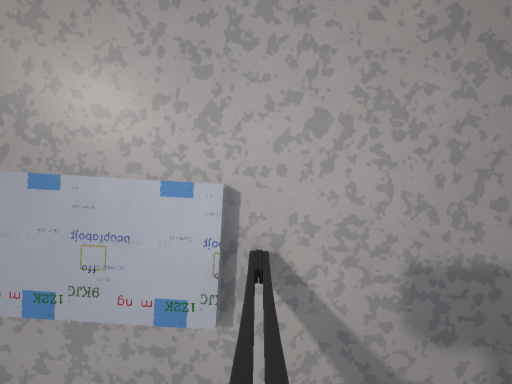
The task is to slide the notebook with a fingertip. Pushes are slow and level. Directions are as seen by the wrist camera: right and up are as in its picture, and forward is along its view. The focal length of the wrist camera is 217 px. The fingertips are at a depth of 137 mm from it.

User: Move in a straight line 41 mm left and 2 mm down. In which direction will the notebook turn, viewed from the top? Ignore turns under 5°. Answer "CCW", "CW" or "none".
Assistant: none

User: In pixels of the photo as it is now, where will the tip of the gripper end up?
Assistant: (194, 259)

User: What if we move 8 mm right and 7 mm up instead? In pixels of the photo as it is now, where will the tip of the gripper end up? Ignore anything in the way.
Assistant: (271, 245)
